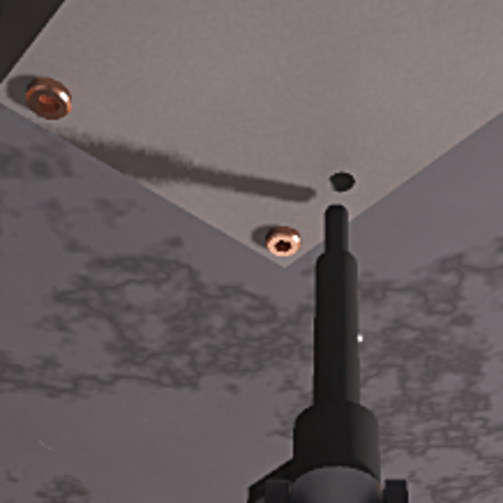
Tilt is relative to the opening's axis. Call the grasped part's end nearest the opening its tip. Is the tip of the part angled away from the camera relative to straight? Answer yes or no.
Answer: yes

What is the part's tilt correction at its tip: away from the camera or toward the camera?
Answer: The tip needs 11° toward the camera.

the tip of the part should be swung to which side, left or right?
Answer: left

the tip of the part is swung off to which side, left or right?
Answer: right

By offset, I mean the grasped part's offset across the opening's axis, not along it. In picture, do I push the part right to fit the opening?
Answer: Yes

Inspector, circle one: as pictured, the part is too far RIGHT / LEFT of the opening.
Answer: Left

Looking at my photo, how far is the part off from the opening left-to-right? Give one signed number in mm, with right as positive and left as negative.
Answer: -1 mm

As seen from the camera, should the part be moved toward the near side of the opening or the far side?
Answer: near

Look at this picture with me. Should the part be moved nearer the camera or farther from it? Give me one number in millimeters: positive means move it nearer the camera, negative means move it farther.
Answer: +3 mm

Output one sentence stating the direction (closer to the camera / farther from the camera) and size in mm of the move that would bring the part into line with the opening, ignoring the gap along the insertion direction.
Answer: Move it 3 mm closer to the camera.
